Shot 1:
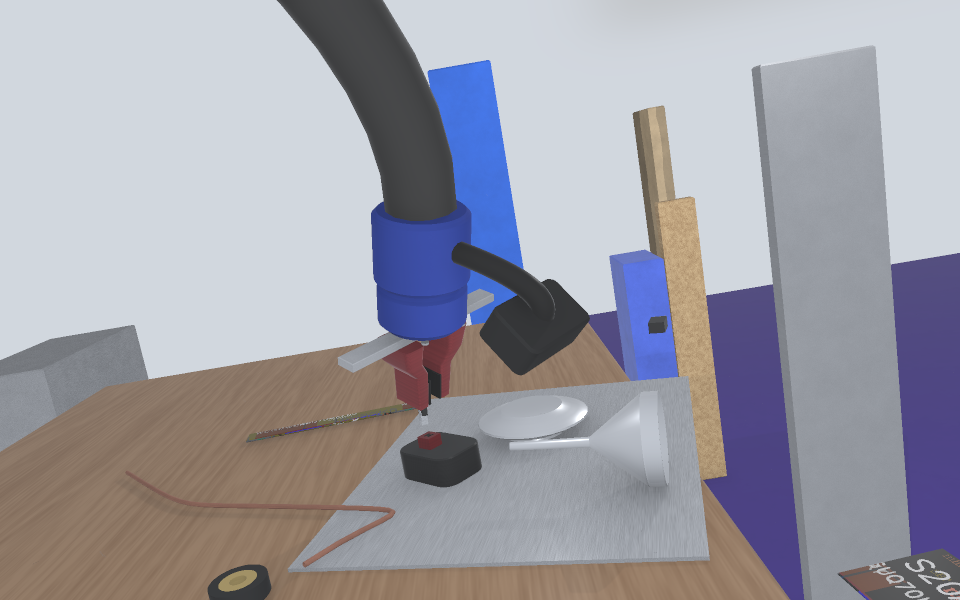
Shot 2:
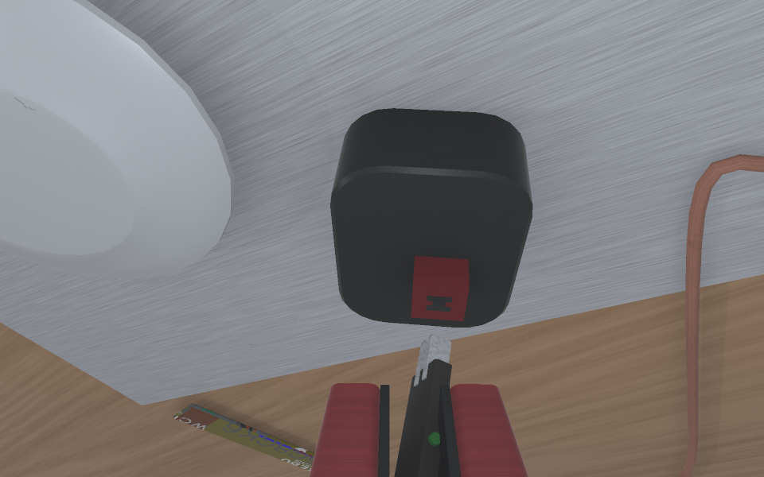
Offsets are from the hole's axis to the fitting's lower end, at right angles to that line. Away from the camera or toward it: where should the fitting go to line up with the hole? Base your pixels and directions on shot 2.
Toward it
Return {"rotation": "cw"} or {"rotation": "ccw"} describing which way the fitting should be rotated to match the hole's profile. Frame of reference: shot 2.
{"rotation": "ccw"}
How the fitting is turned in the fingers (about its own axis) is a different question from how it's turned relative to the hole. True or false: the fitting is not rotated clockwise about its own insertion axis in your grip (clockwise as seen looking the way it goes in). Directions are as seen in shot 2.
False
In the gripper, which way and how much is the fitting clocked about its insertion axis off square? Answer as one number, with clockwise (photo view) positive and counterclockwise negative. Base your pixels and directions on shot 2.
25°
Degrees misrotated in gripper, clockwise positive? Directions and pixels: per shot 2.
+25°
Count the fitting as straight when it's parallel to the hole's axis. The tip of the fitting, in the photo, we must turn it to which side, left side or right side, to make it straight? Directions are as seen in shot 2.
left
